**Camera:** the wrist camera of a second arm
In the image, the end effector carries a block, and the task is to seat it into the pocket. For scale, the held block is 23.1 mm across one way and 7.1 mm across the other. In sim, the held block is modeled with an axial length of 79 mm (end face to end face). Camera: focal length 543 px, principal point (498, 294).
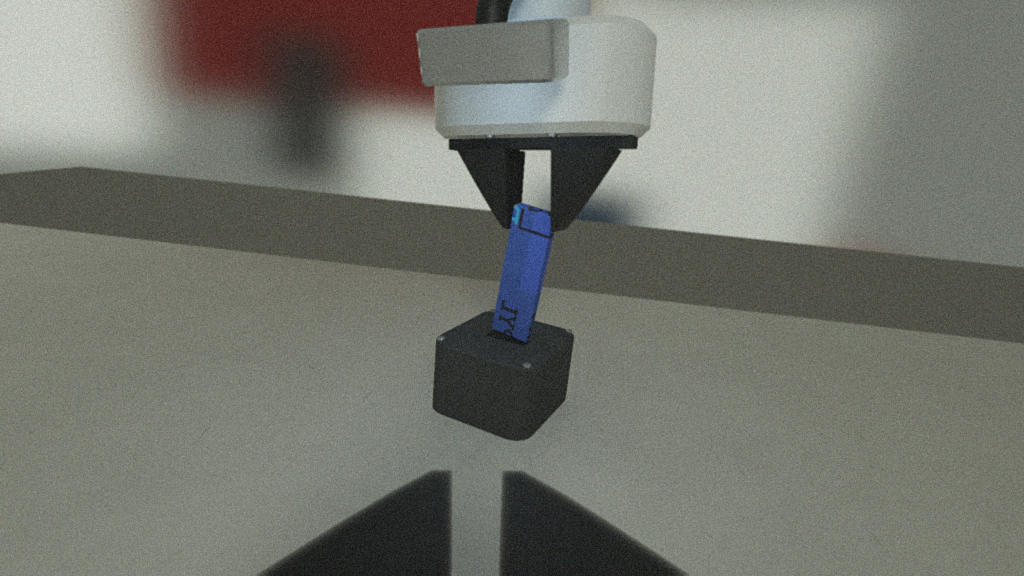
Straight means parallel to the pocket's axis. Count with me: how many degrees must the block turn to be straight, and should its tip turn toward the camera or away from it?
8 degrees, toward the camera.
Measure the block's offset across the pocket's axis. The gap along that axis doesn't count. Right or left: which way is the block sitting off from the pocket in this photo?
right
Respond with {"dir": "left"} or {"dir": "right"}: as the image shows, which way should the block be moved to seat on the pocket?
{"dir": "left"}
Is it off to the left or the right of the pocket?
right
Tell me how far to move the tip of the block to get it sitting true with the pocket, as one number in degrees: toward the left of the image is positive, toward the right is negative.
-5°
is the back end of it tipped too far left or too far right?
right
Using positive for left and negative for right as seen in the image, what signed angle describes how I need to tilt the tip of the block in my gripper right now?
-5°
